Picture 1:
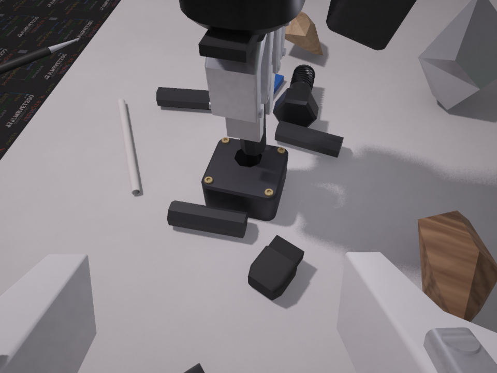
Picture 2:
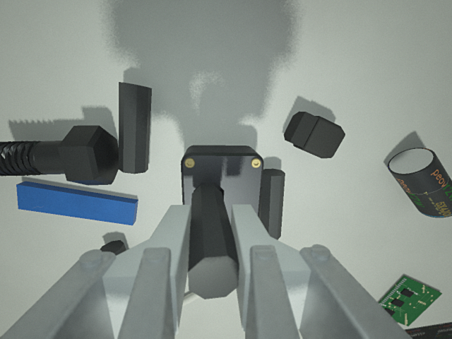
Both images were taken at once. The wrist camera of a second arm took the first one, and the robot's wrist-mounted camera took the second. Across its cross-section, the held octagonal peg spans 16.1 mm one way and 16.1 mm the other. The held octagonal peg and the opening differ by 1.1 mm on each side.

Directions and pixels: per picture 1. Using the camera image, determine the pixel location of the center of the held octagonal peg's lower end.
[253, 146]
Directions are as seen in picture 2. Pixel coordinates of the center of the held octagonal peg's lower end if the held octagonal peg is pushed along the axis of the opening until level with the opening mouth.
[207, 190]
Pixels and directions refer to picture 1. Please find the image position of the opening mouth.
[248, 156]
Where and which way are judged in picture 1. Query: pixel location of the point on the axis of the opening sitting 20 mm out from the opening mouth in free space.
[247, 136]
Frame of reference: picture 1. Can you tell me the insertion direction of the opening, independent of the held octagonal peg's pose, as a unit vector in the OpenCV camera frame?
[0.02, 0.61, 0.79]
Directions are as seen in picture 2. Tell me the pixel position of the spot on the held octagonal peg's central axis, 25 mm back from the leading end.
[209, 225]
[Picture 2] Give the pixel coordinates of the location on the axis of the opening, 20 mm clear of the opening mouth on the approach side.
[209, 213]
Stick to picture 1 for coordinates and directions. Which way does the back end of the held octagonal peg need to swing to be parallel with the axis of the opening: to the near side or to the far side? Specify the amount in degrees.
far side, 3°
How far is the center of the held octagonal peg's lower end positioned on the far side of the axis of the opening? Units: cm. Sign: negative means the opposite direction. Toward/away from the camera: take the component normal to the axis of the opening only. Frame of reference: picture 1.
0.01
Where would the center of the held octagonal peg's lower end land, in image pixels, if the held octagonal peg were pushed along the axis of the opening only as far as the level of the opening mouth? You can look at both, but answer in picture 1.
[253, 156]
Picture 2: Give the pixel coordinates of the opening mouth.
[208, 196]
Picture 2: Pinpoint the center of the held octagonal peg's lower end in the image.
[206, 198]
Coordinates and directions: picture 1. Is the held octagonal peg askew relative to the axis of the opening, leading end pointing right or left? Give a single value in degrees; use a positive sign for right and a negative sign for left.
2
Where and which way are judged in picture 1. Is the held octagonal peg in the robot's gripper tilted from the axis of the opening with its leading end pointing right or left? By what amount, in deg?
right, 2°
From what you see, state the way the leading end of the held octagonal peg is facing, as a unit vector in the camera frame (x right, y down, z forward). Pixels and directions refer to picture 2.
[-0.14, -0.32, 0.93]
